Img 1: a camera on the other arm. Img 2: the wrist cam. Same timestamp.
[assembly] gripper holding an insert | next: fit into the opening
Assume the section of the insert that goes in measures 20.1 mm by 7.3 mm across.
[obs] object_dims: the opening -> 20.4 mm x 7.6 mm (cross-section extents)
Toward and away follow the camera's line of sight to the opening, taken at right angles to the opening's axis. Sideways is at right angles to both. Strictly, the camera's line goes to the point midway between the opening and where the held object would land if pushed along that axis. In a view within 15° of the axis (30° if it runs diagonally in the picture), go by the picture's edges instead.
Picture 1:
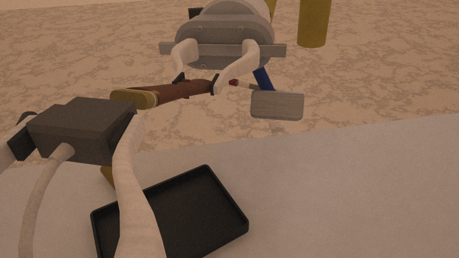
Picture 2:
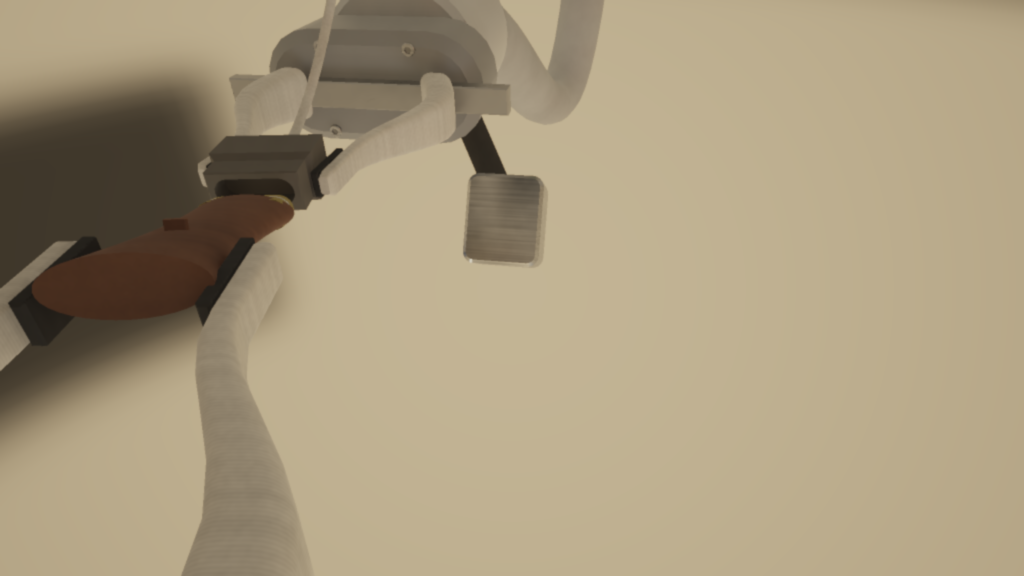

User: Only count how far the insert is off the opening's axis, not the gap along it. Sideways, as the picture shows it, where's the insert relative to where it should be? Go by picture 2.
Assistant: Too far right
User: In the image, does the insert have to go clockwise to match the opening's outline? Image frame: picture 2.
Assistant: No.
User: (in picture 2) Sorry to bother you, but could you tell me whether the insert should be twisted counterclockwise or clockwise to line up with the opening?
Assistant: Counterclockwise
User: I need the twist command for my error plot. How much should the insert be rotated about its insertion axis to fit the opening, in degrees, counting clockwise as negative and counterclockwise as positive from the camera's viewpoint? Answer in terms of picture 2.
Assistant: 1.8°
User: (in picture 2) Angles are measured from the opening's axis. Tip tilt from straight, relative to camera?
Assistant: 20.3° away from the camera.
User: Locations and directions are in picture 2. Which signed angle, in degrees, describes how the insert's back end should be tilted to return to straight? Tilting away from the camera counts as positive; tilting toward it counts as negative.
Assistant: +20.3°
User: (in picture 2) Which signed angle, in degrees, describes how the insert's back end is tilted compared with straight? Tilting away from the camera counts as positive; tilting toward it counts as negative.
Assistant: -20.3°
